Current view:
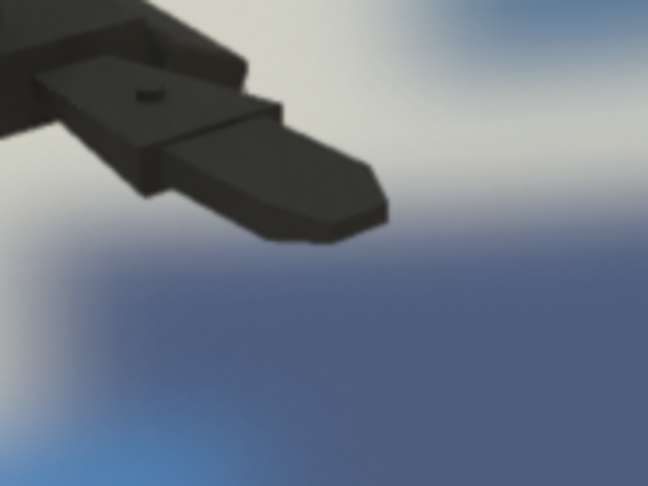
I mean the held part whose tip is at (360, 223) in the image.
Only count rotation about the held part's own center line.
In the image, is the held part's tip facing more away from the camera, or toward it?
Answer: Toward

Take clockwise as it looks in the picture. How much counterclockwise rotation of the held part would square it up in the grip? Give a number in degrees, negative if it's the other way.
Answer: -23
